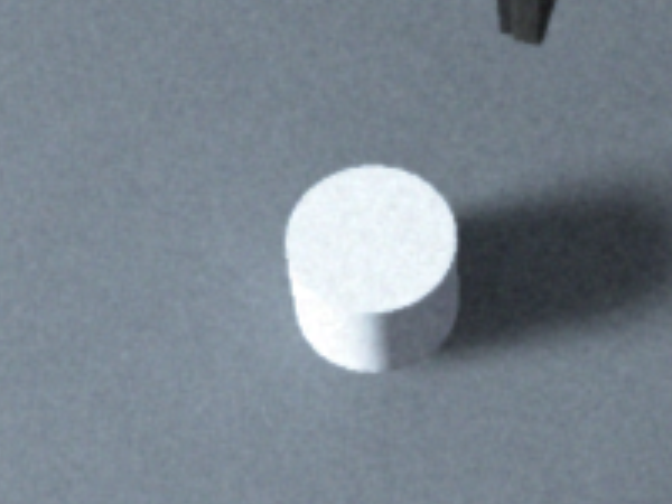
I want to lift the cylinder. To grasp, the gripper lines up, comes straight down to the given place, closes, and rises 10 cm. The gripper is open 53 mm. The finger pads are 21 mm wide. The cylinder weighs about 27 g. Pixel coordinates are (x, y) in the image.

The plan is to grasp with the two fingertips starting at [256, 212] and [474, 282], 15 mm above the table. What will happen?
It's held firmly, and lifts cleanly.
